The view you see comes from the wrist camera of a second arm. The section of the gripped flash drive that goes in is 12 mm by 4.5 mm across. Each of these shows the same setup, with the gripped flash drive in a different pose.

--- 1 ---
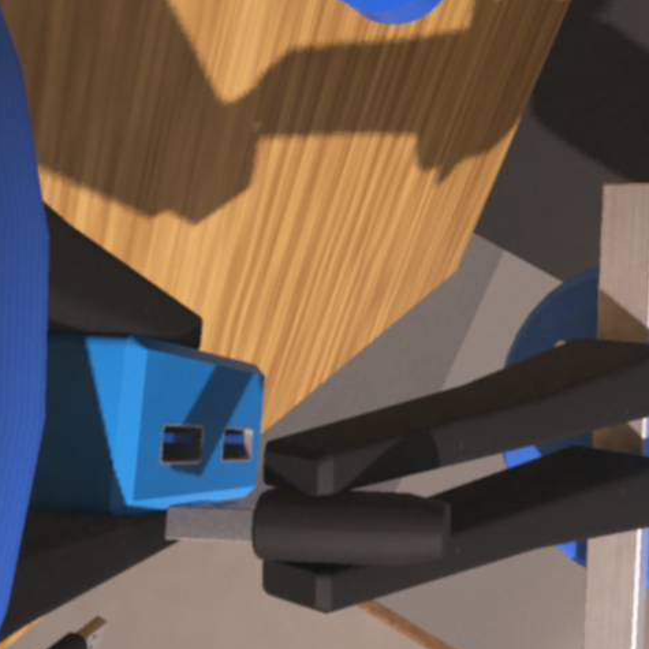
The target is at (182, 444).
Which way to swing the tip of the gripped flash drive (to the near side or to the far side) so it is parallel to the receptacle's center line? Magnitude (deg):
far side, 3°
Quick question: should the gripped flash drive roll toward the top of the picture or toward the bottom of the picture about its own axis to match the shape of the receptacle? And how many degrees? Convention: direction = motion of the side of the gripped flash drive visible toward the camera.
0°
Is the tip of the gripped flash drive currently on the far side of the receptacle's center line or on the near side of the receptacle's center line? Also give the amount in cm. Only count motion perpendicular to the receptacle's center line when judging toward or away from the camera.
near side, 0.54 cm
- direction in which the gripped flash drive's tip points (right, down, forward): [-1.00, -0.04, 0.02]

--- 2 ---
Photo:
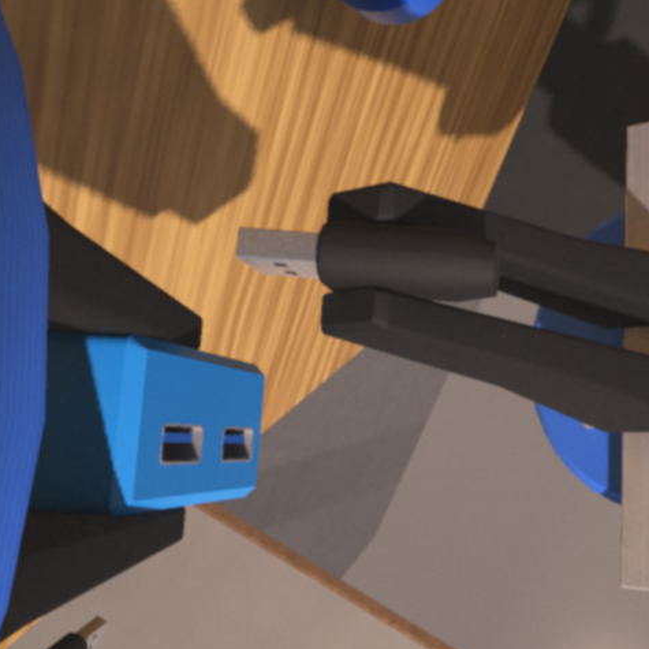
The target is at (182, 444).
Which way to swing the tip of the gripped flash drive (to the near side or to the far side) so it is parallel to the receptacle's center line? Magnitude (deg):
far side, 2°
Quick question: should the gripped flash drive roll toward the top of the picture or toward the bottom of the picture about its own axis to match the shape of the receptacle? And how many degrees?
down, 1°
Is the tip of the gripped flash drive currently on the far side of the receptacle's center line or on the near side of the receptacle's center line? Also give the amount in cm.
far side, 0.08 cm
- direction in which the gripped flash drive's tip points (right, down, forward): [-1.00, -0.08, 0.05]

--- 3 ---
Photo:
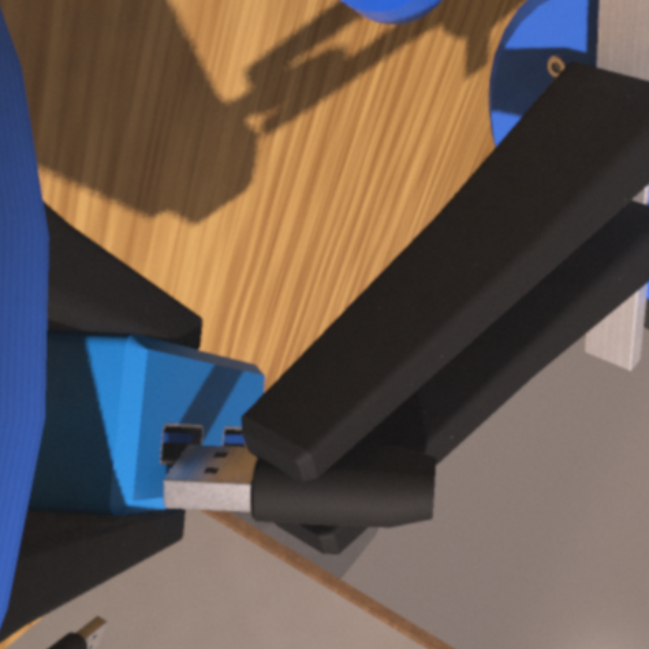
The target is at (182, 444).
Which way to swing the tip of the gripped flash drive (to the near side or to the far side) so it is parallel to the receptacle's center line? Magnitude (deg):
far side, 10°
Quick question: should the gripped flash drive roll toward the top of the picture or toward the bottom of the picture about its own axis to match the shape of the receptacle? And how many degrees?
up, 24°
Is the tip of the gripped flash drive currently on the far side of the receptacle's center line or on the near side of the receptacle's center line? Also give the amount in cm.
near side, 0.36 cm
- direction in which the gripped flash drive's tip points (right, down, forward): [-0.99, -0.07, -0.09]

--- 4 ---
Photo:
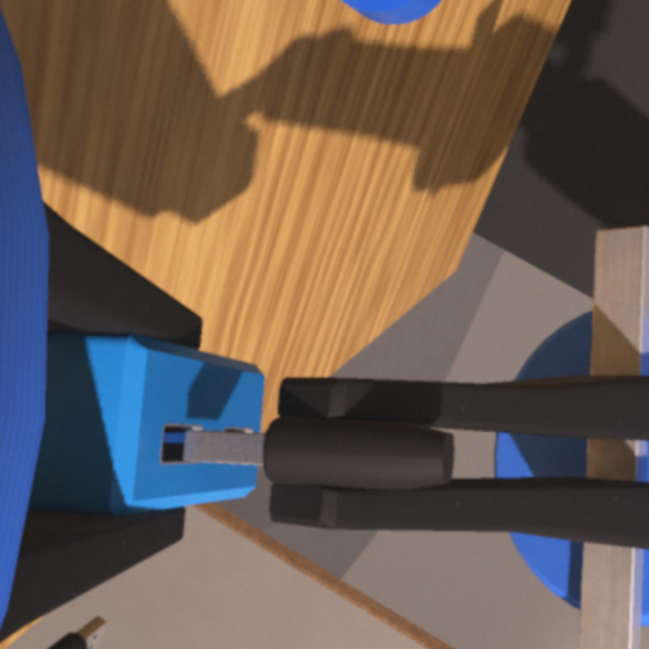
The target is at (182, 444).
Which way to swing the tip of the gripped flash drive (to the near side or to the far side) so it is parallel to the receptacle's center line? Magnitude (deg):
0°
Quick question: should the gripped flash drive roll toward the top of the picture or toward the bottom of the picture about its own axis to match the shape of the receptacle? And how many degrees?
0°
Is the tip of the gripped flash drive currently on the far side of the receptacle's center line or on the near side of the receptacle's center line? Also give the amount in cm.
0.00 cm
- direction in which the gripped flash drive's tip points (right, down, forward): [-1.00, -0.04, 0.08]

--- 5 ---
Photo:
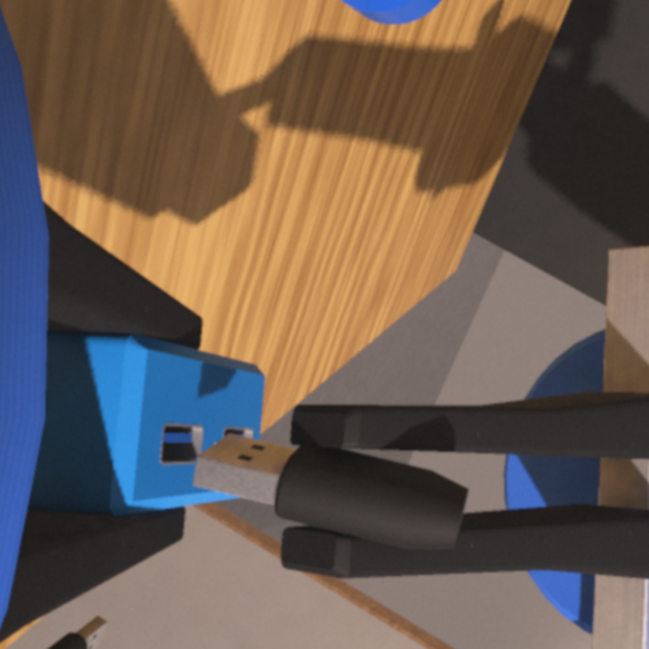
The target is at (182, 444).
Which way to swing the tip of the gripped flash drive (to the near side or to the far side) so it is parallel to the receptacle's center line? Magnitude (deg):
far side, 5°
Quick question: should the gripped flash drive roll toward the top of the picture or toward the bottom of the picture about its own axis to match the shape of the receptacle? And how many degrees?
up, 16°
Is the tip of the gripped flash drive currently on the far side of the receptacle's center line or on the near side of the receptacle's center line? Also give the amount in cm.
near side, 0.37 cm
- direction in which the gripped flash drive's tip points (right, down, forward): [-0.97, -0.23, 0.01]

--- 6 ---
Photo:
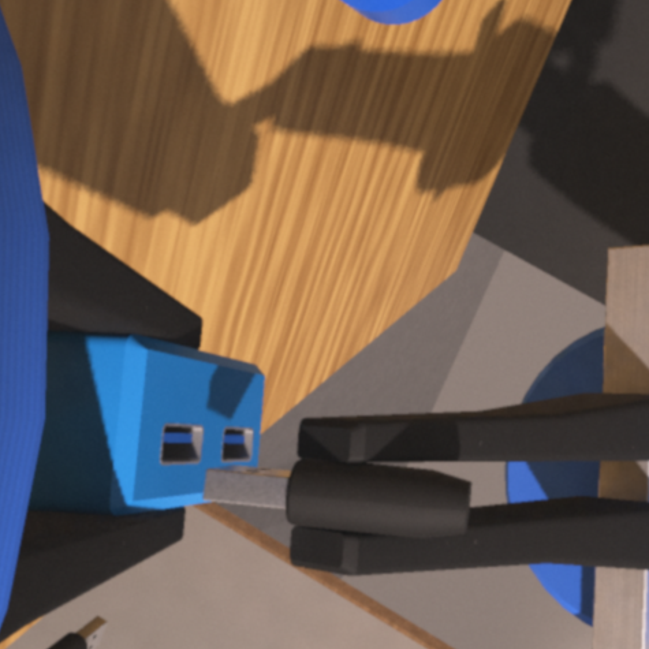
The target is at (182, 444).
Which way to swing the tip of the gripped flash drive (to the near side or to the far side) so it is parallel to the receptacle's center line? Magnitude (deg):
far side, 5°
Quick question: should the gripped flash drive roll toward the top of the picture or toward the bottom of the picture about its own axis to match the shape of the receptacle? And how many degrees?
up, 1°
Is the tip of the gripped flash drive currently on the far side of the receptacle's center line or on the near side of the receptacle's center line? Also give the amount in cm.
0.00 cm
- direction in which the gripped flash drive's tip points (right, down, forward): [-0.99, -0.10, 0.00]

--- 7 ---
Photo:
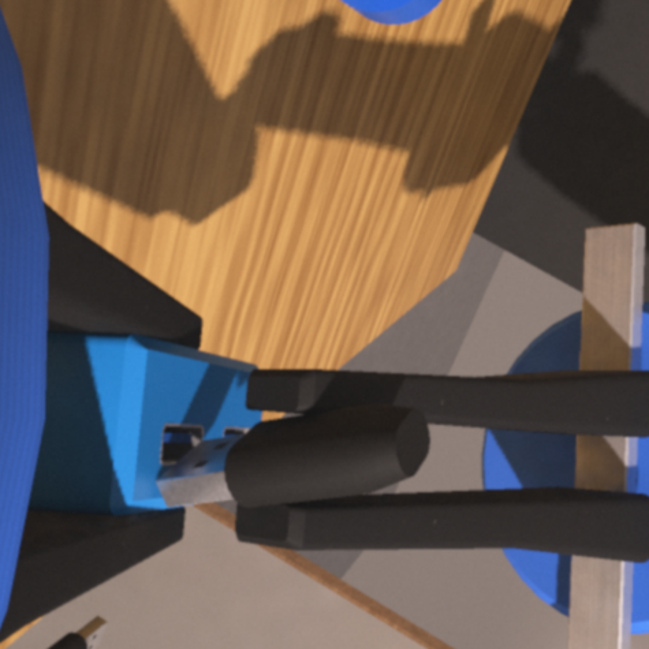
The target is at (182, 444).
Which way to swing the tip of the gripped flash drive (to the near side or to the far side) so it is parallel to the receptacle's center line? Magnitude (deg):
near side, 15°
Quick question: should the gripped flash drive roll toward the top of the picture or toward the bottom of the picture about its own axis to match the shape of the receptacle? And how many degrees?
up, 29°
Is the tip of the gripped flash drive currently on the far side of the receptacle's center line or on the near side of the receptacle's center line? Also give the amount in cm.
near side, 0.16 cm
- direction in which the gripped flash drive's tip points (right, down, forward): [-0.94, 0.16, 0.31]

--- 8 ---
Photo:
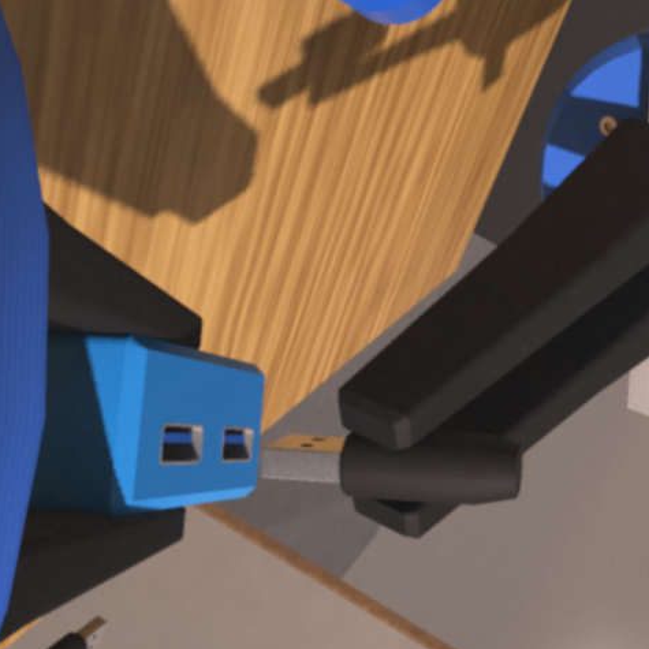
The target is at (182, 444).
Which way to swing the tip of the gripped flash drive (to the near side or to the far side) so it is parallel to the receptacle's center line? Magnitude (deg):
near side, 1°
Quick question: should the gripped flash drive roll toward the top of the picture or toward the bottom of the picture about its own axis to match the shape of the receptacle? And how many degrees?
up, 10°
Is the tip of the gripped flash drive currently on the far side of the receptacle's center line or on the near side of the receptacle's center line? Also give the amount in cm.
far side, 0.36 cm
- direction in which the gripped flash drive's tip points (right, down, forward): [-0.99, -0.05, 0.09]
